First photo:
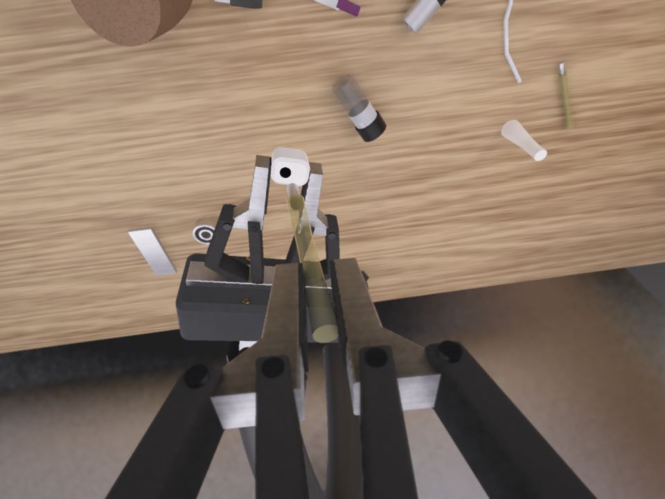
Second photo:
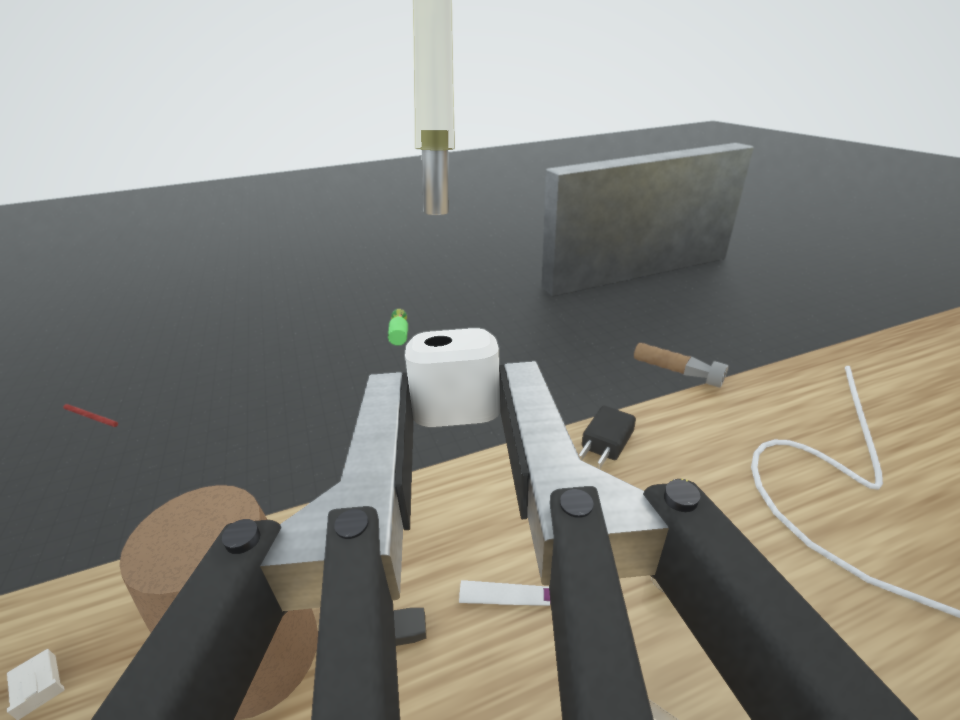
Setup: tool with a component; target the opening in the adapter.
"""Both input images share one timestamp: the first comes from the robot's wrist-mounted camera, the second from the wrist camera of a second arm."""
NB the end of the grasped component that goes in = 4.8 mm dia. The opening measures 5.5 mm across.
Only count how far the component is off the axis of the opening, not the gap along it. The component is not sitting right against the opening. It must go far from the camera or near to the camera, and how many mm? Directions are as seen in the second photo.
Near to the camera, by 3.9 mm.

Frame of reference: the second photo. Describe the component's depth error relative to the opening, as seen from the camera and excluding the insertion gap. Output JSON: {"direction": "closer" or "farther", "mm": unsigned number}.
{"direction": "farther", "mm": 3.9}

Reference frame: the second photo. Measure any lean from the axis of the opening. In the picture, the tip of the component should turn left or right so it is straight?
right

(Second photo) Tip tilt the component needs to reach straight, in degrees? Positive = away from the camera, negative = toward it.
-2°

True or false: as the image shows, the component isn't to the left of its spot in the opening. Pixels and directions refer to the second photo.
True

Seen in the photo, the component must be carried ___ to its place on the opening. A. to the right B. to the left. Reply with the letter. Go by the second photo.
B
